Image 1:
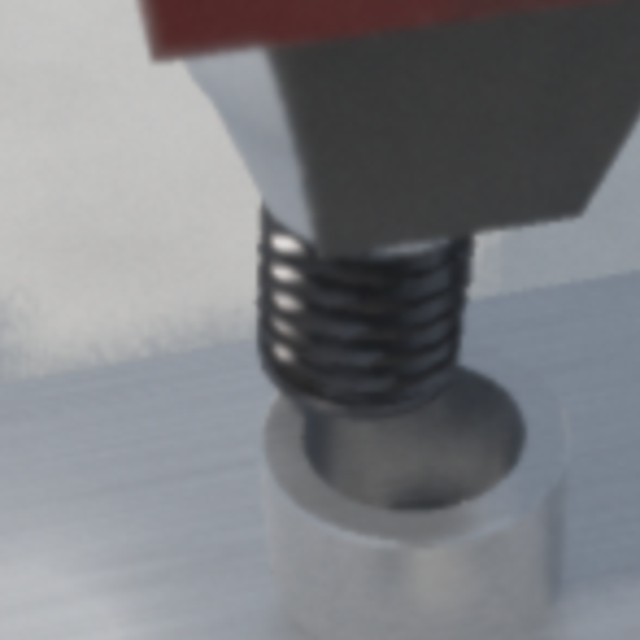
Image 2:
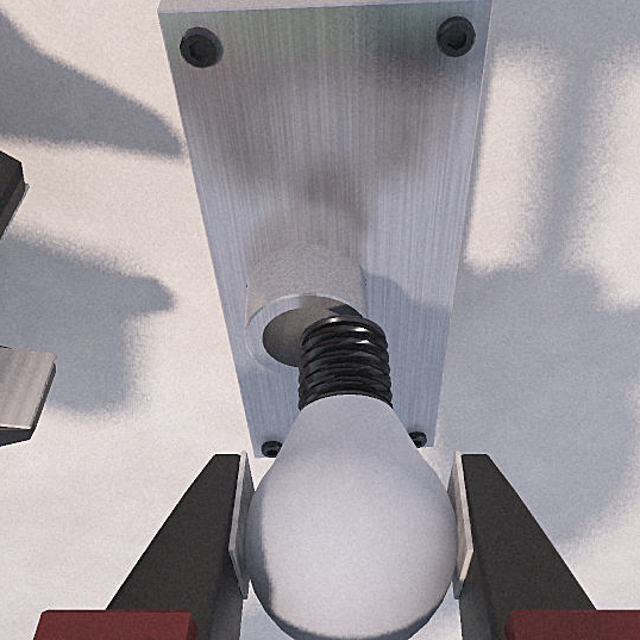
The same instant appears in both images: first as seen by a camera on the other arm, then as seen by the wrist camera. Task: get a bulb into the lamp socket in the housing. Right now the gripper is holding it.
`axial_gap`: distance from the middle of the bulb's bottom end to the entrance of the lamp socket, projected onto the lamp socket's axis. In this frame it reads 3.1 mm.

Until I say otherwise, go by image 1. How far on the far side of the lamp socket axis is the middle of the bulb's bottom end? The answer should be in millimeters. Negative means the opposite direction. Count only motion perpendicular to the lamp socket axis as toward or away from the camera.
6
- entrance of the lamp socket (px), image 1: [413, 431]
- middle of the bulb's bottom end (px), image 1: [357, 355]
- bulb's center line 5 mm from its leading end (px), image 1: [361, 308]
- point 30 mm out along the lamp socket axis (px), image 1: [405, 114]
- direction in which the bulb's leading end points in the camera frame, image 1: [-0.06, 0.74, 0.67]
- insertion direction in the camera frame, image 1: [0.04, 0.74, 0.67]
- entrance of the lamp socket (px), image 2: [308, 339]
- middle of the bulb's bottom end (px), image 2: [343, 339]
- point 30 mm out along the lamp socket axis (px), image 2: [311, 478]
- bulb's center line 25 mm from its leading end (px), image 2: [347, 463]
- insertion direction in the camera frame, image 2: [-0.06, -0.70, 0.72]
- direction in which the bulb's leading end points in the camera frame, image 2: [-0.04, -0.76, 0.64]
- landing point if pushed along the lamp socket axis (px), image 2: [342, 327]
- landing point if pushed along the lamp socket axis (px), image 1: [358, 384]

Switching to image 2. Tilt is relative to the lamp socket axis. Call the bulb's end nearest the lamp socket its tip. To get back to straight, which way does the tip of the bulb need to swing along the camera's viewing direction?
Away from the camera

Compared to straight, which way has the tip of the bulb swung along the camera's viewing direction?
Toward the camera
